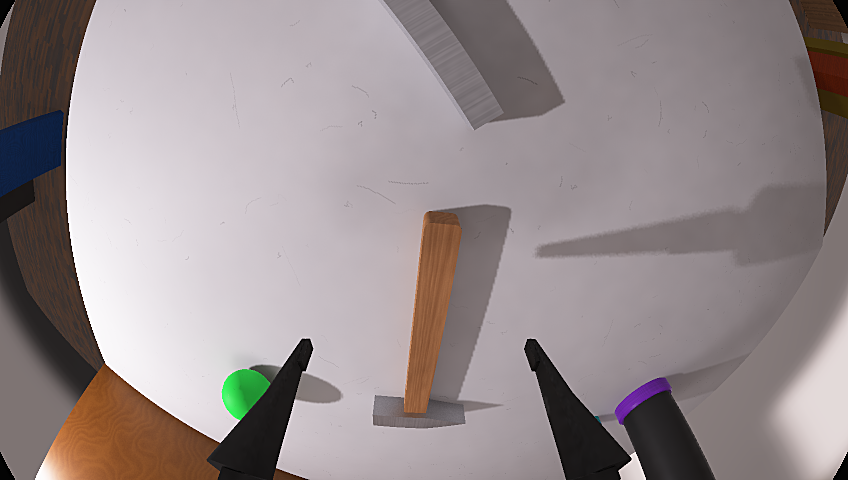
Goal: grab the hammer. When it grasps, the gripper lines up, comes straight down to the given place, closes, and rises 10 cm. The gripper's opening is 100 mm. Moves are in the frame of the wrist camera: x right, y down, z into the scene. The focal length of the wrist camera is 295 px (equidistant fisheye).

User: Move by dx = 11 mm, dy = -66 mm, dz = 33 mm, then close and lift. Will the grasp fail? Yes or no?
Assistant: Yes

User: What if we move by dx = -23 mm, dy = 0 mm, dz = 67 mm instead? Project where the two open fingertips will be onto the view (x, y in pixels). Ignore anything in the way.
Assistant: (315, 309) and (460, 312)

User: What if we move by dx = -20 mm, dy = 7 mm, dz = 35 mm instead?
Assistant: (302, 332) and (471, 337)

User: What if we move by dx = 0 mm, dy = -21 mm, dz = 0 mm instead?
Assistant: (309, 300) and (528, 300)

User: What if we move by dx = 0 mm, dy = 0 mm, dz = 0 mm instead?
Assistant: (311, 343) and (524, 343)

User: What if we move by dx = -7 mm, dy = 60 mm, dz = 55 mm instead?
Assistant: (339, 395) and (482, 396)

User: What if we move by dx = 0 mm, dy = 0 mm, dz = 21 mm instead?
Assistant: (326, 330) and (512, 330)
